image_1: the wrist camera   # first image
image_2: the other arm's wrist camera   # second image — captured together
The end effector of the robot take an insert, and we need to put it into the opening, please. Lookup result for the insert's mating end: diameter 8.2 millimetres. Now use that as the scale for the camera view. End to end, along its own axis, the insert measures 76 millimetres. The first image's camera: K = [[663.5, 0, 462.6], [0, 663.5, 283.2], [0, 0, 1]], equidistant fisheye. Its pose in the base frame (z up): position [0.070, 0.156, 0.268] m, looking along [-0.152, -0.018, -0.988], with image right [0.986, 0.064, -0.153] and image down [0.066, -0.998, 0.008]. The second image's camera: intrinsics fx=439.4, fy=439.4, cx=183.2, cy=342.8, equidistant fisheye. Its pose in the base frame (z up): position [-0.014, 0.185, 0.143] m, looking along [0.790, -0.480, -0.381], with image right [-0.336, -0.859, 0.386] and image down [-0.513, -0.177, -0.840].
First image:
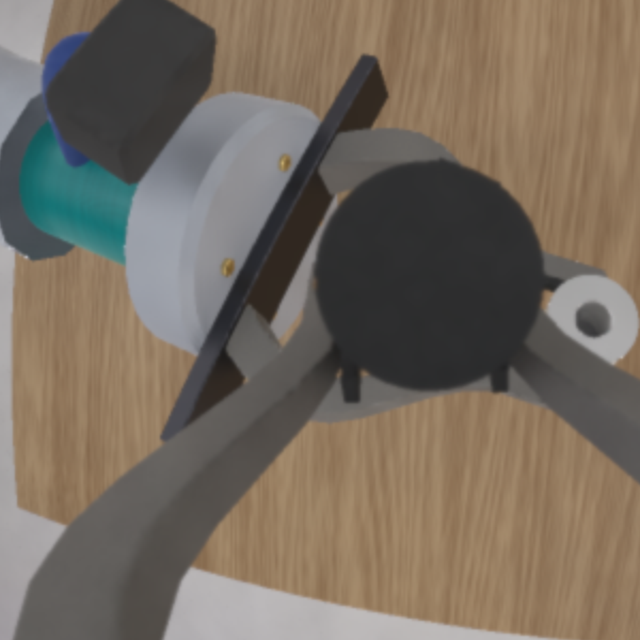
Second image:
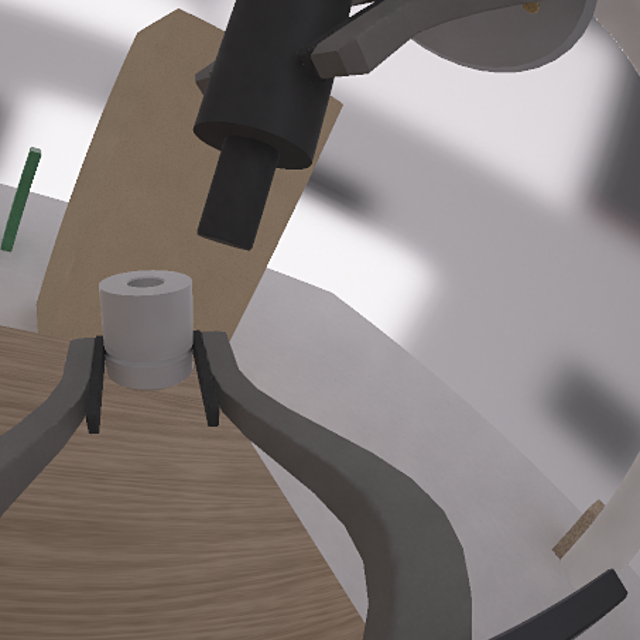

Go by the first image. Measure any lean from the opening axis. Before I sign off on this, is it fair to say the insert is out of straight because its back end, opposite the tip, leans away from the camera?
No
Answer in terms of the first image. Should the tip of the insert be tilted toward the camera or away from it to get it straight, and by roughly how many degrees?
Toward the camera, 19°
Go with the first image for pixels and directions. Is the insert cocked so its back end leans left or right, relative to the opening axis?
Right
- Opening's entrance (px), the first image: [593, 319]
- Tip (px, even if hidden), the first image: [414, 276]
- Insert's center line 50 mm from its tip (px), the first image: [421, 276]
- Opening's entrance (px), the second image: [145, 281]
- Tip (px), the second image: [223, 242]
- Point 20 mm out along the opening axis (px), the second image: [141, 196]
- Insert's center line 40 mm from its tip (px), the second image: [292, 10]
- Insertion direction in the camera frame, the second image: [0.02, 0.92, 0.40]
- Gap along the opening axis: 16.2 mm
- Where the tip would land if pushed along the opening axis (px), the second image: [222, 347]
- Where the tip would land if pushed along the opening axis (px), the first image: [416, 301]
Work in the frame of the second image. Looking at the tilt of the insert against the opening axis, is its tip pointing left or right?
Left
